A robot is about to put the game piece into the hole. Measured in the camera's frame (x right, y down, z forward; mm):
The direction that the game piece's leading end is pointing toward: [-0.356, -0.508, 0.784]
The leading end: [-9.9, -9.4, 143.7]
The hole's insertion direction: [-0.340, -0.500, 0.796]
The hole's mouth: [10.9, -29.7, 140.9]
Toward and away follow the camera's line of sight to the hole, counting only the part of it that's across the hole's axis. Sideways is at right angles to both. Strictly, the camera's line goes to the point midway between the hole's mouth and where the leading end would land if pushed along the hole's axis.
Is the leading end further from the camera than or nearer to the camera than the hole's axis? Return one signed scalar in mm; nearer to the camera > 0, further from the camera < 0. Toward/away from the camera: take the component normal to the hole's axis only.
-1.2
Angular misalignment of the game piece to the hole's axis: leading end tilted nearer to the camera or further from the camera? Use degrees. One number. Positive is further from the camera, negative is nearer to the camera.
-1
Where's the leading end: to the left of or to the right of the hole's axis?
left
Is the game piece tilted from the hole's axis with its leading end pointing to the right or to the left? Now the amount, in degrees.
0 degrees
